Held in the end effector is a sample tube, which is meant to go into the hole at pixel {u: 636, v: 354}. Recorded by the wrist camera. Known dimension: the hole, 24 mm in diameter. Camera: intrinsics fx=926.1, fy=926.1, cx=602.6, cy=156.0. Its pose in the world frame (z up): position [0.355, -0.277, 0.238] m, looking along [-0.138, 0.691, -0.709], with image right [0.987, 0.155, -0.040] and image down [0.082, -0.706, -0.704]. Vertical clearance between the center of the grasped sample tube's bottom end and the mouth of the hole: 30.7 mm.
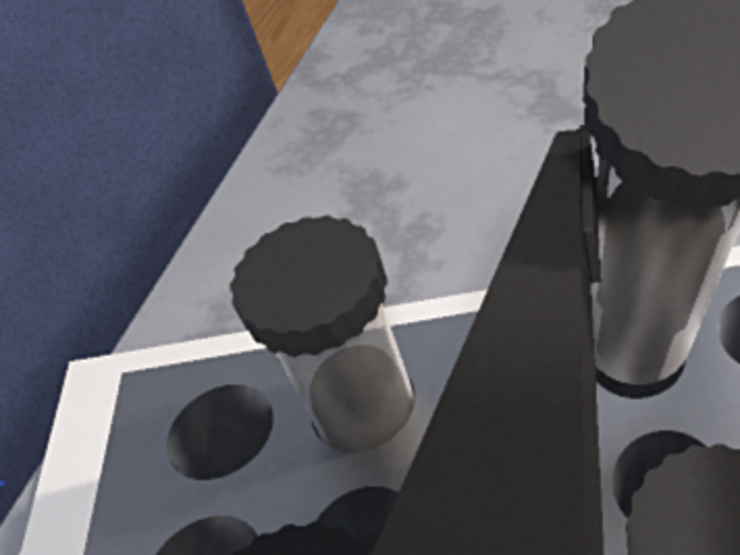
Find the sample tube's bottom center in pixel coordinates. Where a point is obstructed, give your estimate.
[636, 331]

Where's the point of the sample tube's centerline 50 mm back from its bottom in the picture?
[664, 222]

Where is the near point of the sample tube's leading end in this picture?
[636, 380]

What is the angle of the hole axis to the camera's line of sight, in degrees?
33°

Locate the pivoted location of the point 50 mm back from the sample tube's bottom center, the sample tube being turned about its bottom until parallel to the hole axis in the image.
[632, 161]

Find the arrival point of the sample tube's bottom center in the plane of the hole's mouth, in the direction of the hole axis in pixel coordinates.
[638, 407]

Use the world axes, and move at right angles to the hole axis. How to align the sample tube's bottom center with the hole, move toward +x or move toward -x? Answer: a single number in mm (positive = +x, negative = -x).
-2.4

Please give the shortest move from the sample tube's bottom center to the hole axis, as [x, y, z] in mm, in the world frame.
[-2.4, 13.9, 0.0]

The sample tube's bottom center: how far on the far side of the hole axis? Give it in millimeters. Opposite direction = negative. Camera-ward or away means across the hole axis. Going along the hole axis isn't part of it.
-14.1

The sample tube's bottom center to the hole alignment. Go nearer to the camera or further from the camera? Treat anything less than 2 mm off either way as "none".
Further

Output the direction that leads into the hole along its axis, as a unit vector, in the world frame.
[0.00, 0.00, -1.00]

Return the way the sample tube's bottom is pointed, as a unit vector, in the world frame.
[-0.13, 0.23, -0.96]

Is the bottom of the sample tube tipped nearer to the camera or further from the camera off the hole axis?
Further

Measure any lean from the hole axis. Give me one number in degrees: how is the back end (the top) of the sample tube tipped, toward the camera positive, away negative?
+14°

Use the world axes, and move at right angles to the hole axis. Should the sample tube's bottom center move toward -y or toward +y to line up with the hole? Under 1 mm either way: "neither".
+y

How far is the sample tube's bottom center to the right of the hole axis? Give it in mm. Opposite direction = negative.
0.2

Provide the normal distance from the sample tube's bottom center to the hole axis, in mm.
14.1 mm
